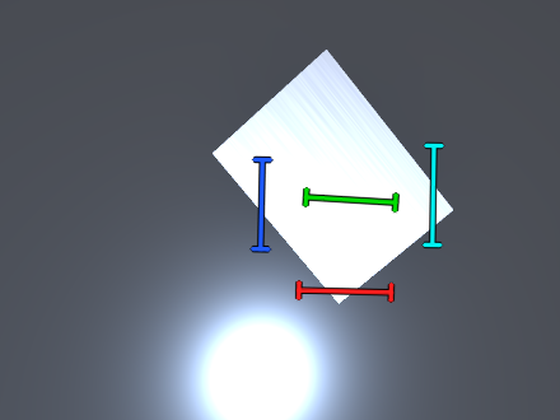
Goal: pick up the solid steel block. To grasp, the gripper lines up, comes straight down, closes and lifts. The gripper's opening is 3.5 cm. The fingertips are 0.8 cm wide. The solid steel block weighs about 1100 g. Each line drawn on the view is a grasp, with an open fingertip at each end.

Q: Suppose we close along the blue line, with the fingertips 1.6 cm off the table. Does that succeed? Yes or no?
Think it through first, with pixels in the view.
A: Open fingertips: [260, 249] and [262, 159]
Way in: a finger hits the solid steel block at [241, 126].
Answer: No
